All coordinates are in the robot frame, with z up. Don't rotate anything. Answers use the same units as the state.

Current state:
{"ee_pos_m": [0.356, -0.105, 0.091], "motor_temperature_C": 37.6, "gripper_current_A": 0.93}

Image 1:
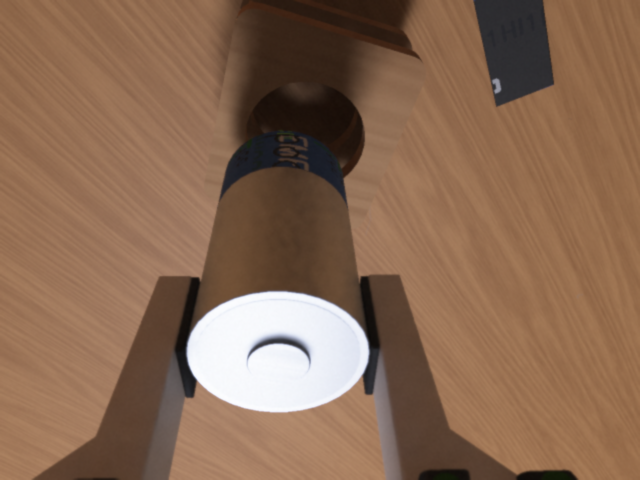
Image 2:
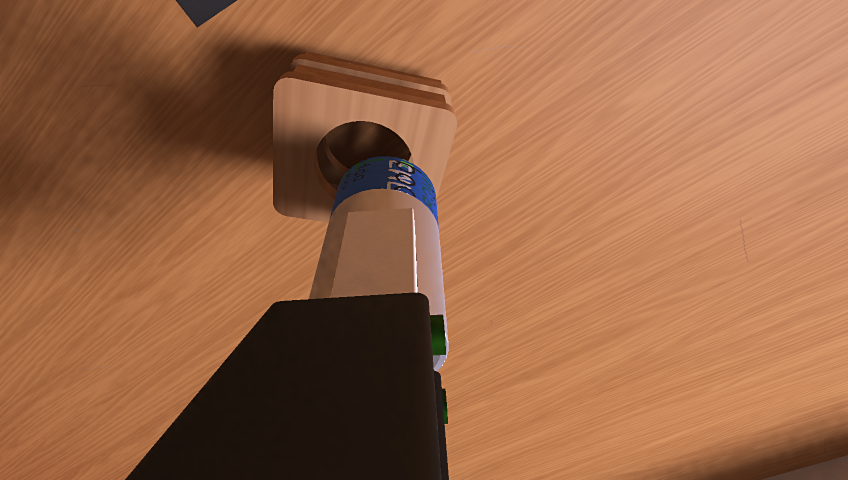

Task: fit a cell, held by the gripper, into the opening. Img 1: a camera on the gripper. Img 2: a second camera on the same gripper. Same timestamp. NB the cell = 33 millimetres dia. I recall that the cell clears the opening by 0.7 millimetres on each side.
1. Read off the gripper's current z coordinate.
0.091 m
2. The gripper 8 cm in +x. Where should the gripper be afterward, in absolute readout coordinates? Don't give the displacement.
[0.436, -0.105, 0.091]
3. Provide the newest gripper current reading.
0.93 A
